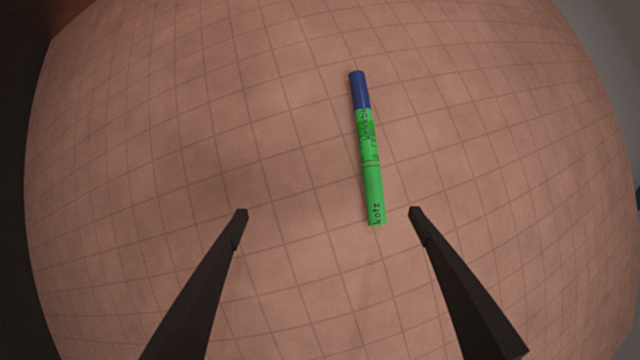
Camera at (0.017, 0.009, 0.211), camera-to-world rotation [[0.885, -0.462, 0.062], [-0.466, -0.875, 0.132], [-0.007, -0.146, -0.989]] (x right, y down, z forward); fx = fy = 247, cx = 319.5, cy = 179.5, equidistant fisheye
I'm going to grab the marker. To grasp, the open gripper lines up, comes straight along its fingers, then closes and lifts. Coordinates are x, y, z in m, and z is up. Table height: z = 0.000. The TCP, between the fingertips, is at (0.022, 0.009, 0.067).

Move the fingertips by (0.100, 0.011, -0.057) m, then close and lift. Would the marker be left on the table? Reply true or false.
true

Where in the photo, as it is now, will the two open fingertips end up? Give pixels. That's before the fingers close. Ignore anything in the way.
(368, 147) and (464, 149)

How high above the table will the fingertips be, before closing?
0.010 m

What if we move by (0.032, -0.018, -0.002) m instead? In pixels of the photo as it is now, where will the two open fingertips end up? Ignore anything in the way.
(310, 216) and (457, 210)

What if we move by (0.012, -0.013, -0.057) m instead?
(289, 222) and (404, 219)
